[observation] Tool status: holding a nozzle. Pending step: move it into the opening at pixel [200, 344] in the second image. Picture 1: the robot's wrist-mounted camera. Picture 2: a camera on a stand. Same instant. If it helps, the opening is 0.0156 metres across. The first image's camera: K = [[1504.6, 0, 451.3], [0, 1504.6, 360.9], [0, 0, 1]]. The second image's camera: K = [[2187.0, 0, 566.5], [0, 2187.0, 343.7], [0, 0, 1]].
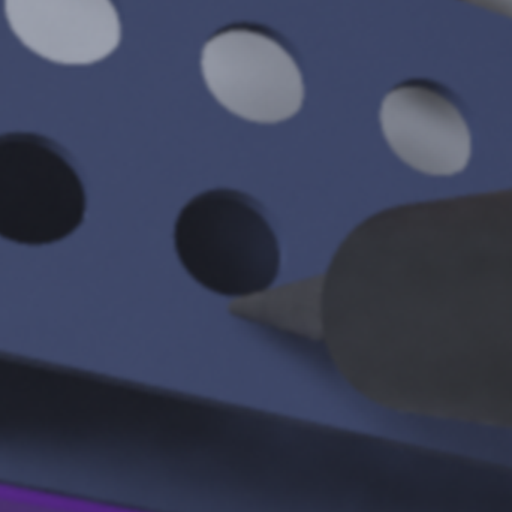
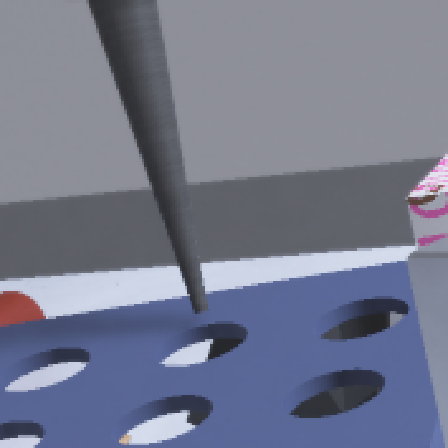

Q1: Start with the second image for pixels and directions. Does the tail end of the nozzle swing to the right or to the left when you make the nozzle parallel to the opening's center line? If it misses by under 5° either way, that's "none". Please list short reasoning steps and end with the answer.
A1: Leading end at [201, 312]
50 mm back along its center line: [126, 14]
If it were straight, that would be at [116, 23]
The difference has a component of 12.3 px to the right
At about 6.35 px/mm, that's 12.3 / 6.35 = 1.9 mm
Its tail end leans asin(1.9 / 50) = 2° that way, so its leading end points to the left
=> none
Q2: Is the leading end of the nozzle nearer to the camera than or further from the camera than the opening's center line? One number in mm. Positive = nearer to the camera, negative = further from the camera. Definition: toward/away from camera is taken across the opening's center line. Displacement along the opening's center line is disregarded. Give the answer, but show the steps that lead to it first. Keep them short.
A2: The second image: leading end at [201, 312], opening at [200, 344]
The first image: leading end at [236, 307], opening at [231, 242]
Let g be the gap along the axis, d the offset away from the second image's camera, and s the offset to the right in the second image
s ≈ 1.6 mm
In the second image it looks 4.9 mm out along the axis: 0.93 g + 0.37 d = 4.9
In the first image it looks -6.3 mm out along the axis: 0.49 g - 0.62 d - 0.62 s = -6.3
Solving: g = 1.4 mm, d = 9.7 mm
=> -9.7
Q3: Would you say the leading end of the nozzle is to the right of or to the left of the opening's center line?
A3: right
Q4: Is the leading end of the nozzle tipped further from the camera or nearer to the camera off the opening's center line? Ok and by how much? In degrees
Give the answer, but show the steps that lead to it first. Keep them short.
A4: If it were straight, the nozzle would be seen about 69° from end-on
It's seen about 89° from end-on
Its tail end leans 89 - 69 = 20° further from the camera, so its leading end points nearer to the camera
=> nearer, 20°
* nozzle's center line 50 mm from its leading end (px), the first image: [392, 308]
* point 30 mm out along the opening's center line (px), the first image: [309, 143]
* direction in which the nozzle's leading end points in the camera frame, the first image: [-0.44, -0.03, 0.90]
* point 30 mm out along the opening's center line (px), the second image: [149, 171]
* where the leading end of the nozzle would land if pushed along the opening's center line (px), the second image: [204, 320]
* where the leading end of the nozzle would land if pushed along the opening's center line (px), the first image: [232, 311]
